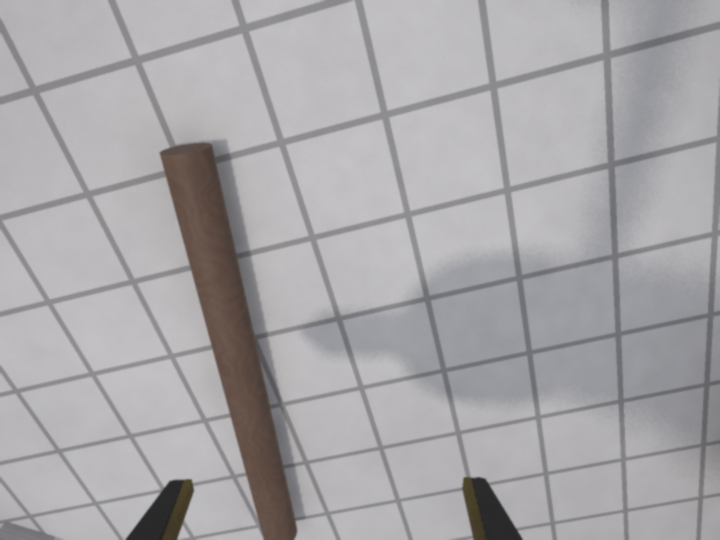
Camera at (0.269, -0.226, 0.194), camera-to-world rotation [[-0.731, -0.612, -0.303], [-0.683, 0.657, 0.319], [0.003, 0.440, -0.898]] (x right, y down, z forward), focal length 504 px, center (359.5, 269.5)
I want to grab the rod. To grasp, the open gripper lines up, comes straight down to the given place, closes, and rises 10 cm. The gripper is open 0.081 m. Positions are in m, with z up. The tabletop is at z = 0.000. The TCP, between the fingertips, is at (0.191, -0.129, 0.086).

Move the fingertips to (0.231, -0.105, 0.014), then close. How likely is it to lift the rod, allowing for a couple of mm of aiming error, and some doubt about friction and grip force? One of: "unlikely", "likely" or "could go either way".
could go either way

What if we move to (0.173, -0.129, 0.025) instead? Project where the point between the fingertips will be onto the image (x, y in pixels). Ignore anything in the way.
(367, 385)

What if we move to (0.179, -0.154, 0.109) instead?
(424, 532)
